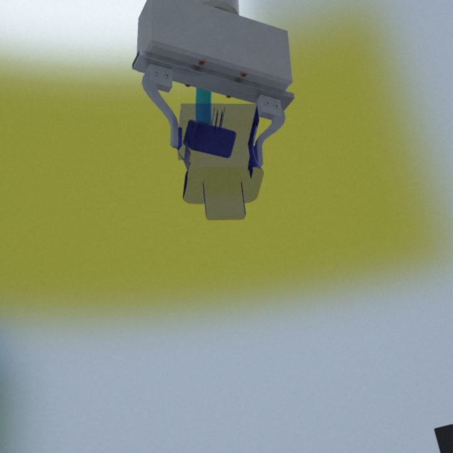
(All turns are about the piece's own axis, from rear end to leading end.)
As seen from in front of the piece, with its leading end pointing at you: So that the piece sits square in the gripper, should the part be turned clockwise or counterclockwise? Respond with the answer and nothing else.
Clockwise

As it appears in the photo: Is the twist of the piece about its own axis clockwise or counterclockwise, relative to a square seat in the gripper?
Counterclockwise

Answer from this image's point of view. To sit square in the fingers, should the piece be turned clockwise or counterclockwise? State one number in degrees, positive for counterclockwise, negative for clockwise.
-18
